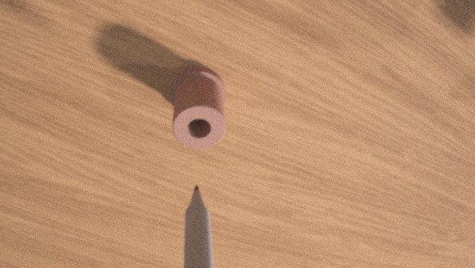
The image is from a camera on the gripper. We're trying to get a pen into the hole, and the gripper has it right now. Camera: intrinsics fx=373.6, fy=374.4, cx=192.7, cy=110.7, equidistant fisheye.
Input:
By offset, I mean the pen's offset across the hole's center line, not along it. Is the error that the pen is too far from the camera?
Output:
Yes
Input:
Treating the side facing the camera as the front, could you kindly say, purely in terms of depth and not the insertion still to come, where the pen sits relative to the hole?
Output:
Behind it
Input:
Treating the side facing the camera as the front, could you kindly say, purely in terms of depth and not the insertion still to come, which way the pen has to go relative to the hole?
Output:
Toward the front
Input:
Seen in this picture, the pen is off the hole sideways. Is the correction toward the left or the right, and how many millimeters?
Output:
Toward the right, 1.5 mm
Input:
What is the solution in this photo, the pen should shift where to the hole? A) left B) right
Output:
B
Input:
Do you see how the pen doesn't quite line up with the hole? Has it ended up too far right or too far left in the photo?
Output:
It's ended up too far left.
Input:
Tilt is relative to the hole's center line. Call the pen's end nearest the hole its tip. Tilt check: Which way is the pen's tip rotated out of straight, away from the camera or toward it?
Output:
The tip is rotated 11.8° away from the camera.
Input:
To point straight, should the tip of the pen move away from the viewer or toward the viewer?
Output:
toward
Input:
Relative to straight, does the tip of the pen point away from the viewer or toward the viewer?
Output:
away
